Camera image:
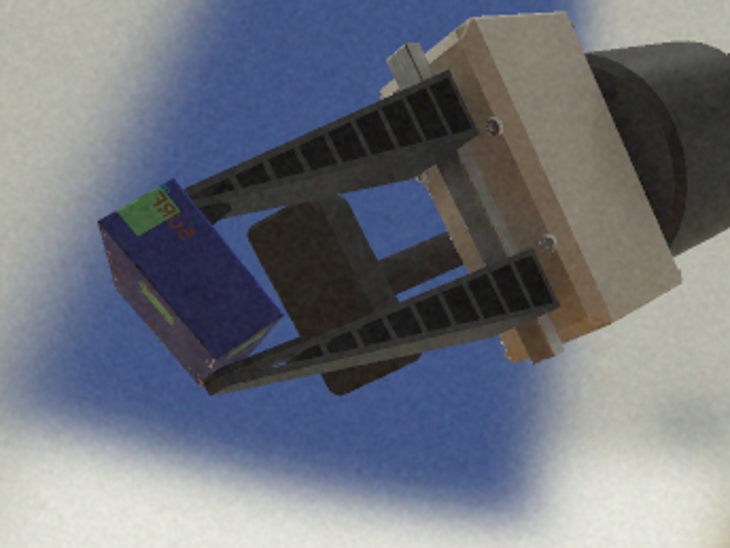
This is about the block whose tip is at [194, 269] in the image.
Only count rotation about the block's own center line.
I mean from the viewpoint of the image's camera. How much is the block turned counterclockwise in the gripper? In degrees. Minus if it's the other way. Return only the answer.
11
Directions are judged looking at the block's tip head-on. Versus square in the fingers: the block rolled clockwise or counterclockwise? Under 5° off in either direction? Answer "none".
Counterclockwise
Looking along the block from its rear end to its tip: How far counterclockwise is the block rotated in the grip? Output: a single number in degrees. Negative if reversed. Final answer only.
-11
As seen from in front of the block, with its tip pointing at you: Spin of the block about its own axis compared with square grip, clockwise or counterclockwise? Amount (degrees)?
11° counterclockwise
